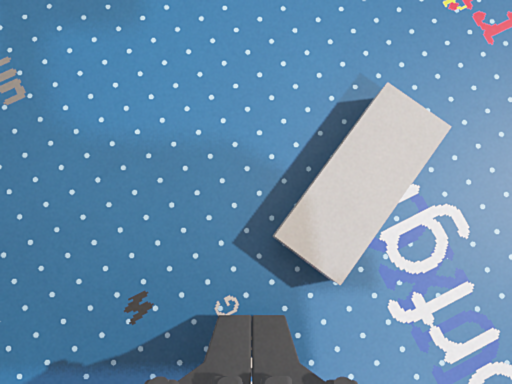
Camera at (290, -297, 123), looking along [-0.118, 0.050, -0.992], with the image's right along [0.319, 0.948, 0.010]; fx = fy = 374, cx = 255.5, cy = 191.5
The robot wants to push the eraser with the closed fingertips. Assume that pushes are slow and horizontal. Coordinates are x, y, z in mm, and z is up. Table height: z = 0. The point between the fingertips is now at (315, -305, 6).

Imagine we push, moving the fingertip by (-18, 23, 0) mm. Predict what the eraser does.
It slides along with almost no turn.

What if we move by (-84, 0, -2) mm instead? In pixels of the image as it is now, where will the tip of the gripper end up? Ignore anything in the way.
(171, 78)
